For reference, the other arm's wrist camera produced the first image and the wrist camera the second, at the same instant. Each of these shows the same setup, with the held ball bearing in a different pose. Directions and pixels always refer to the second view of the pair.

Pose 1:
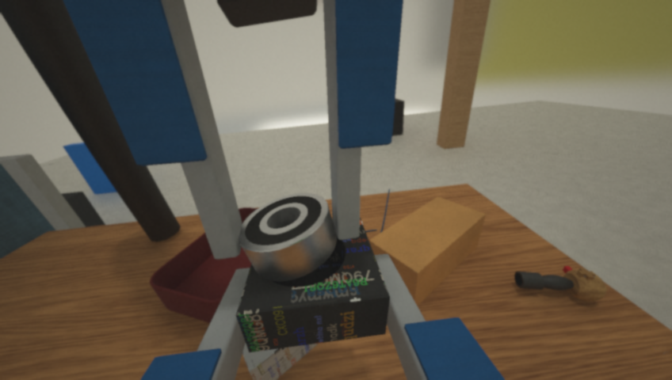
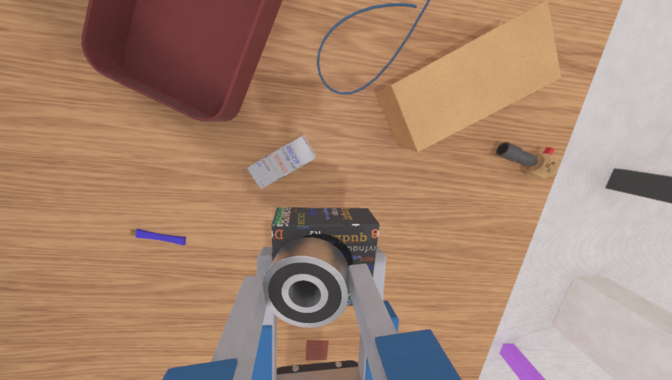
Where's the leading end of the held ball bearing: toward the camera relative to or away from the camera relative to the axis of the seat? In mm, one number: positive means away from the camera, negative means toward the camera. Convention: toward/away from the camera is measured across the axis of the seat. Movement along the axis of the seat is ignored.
-1
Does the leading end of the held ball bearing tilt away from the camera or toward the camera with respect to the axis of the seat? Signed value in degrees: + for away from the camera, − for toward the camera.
0.0
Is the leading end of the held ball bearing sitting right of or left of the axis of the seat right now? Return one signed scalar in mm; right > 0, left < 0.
-4
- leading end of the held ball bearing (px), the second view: (310, 271)
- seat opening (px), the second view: (317, 266)

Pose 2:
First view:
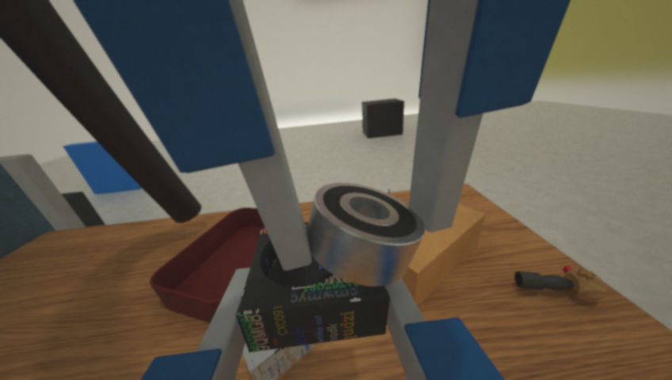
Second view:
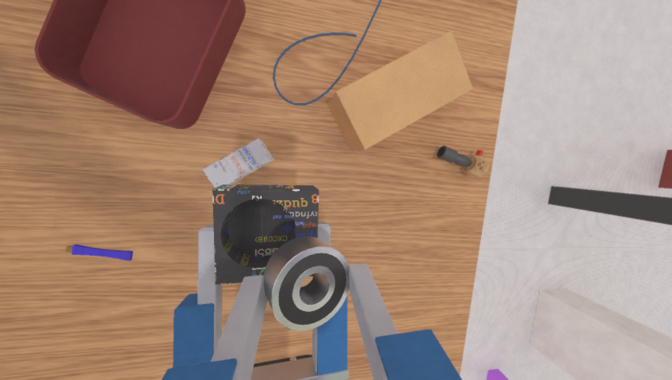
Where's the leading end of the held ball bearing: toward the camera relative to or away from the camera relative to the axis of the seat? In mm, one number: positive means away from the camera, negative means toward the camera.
18
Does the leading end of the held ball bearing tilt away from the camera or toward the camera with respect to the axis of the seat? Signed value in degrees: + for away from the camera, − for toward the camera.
0.4
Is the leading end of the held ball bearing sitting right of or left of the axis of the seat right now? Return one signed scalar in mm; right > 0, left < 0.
23
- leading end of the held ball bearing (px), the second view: (302, 273)
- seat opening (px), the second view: (260, 233)

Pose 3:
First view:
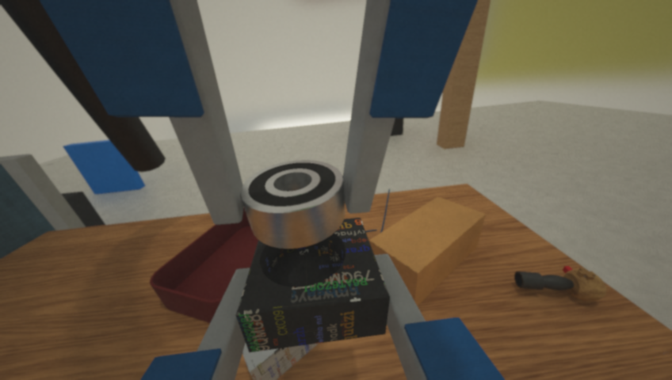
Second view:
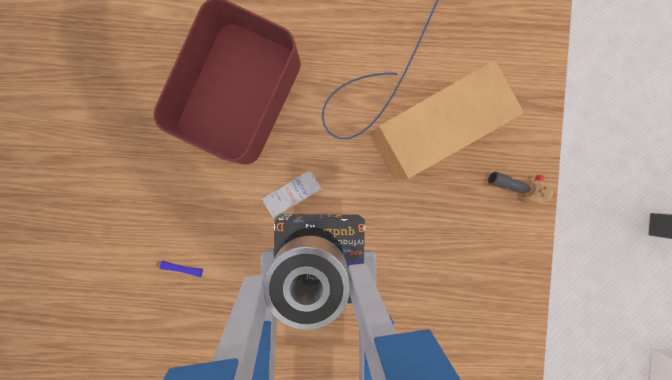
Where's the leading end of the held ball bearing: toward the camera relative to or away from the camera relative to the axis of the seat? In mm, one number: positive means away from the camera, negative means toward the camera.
0
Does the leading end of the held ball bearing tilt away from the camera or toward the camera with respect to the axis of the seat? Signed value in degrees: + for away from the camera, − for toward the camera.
-5.2
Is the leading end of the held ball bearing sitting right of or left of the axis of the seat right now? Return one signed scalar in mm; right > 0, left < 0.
0
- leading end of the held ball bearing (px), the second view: (310, 272)
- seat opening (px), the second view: (312, 259)

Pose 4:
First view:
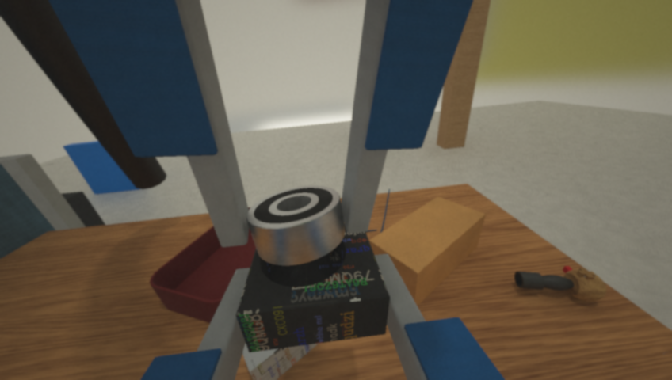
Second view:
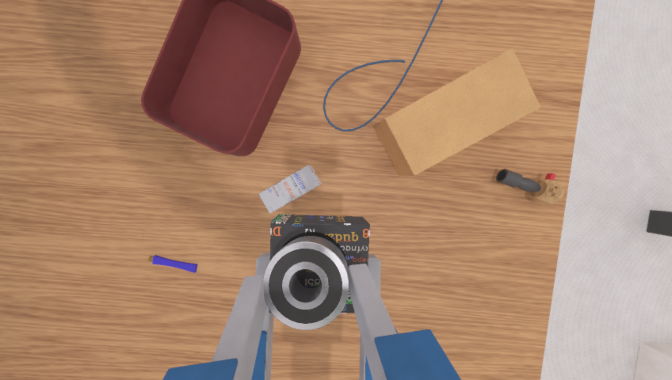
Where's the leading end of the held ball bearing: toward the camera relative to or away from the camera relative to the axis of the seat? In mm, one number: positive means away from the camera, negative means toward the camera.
0
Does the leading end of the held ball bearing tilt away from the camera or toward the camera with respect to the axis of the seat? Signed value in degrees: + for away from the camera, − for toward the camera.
5.4
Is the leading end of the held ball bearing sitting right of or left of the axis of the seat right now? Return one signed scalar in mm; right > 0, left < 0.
0
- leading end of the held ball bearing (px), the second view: (310, 273)
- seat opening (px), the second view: (311, 266)

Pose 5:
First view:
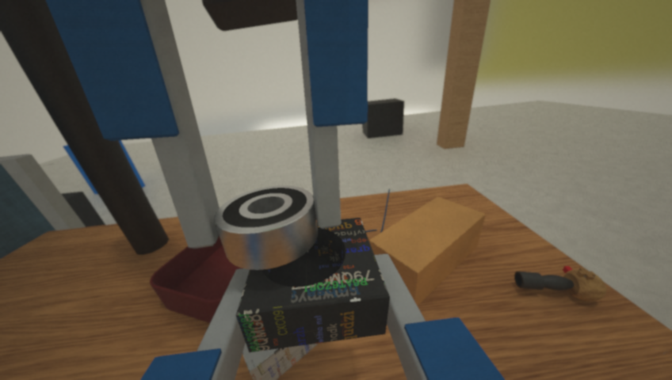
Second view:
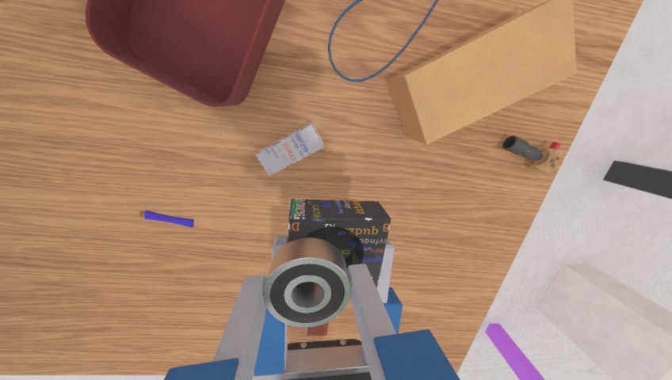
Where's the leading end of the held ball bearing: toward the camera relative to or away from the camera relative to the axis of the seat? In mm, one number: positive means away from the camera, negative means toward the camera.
-1
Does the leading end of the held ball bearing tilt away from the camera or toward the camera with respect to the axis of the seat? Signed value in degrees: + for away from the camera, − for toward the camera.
2.8
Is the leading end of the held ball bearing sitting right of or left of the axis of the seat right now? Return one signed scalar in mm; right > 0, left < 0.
-13
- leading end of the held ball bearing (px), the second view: (308, 271)
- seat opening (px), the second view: (329, 256)
